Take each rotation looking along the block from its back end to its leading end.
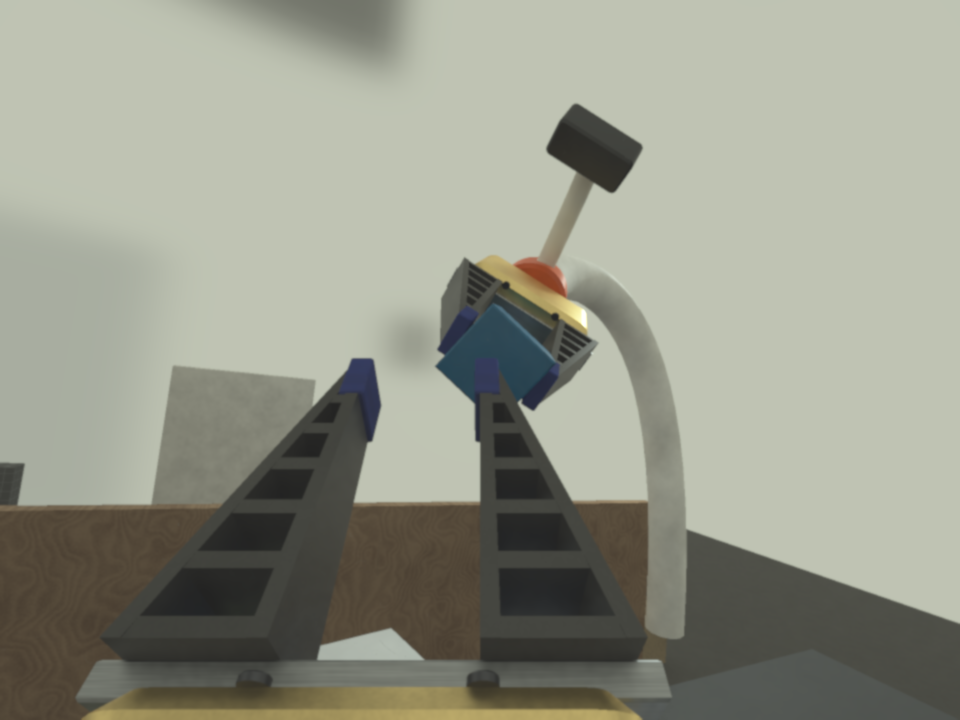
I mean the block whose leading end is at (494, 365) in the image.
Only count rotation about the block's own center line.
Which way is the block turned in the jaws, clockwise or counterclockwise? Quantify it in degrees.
11° counterclockwise
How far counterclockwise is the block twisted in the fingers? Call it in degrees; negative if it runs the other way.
11
